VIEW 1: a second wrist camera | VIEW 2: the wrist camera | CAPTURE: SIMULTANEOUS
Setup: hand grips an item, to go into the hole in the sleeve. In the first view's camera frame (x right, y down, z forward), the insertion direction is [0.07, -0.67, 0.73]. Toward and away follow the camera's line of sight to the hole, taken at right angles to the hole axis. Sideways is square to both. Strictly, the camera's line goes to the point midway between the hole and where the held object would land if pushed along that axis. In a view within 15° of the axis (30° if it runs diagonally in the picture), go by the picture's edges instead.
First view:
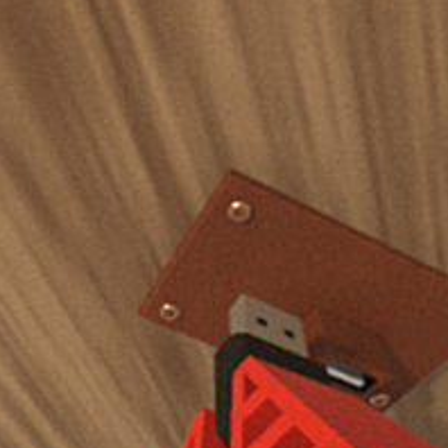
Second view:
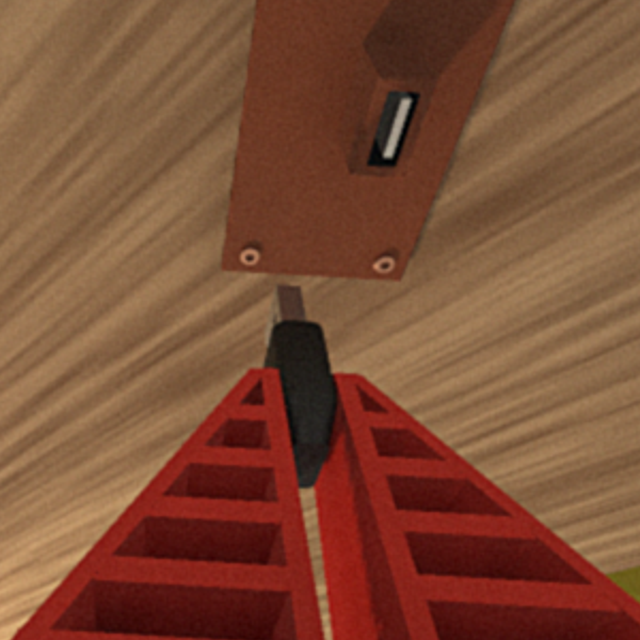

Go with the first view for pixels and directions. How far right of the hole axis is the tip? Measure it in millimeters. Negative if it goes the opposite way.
-12.6
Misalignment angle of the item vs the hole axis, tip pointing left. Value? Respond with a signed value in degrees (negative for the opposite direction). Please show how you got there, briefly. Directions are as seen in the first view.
Tip at (265, 314)
10 mm back along its center line: (269, 354)
If it were straight, that would be at (269, 354)
The difference has a component of 0.0 px right
At about 6.31 px/mm, that's 0.0 / 6.31 = 0.0 mm
Its tail end leans asin(0.0 / 10) = 0° that way
Final answer: 0
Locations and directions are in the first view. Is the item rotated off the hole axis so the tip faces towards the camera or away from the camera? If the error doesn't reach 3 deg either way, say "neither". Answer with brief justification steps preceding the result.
If it were straight, the item would be seen about 41° from end-on
It's seen about 41° from end-on
Its tail end leans 41 - 41 = 0°
Final answer: neither
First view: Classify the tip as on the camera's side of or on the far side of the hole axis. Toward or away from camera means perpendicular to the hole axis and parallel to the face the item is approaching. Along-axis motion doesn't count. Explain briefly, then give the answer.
The first view: tip at (265, 314), hole at (346, 376)
The second view: tip at (282, 309), hole at (392, 131)
Let g be the gap along the axis, d the offset away from the first view's camera, and s the offset to the right in the first view
s ≈ -12.6 mm
In the first view it looks -13.2 mm out along the axis: 0.73 g + 0.68 d + 0.04 s = -13.2
In the second view it looks -28.7 mm across the axis (right is positive): 1.0 d - 0.09 s = -28.7
Solving: g = 10.4 mm, d = -29.8 mm
Final answer: Camera's side
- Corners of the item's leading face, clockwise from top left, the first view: (242, 292), (301, 318), (286, 335), (228, 310)
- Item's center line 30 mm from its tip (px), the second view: (301, 447)
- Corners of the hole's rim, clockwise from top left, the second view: (388, 90), (421, 92), (395, 168), (365, 166)
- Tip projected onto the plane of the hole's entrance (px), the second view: (277, 273)
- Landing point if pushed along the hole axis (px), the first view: (260, 278)
